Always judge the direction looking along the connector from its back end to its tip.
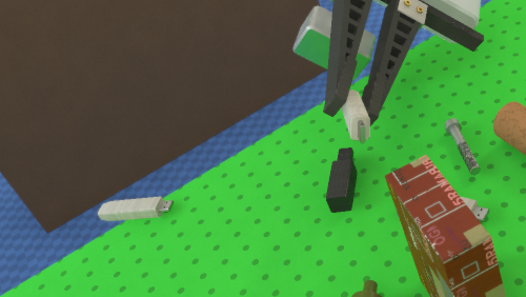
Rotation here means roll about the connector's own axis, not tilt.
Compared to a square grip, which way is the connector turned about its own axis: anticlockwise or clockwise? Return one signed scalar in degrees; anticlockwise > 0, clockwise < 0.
-29
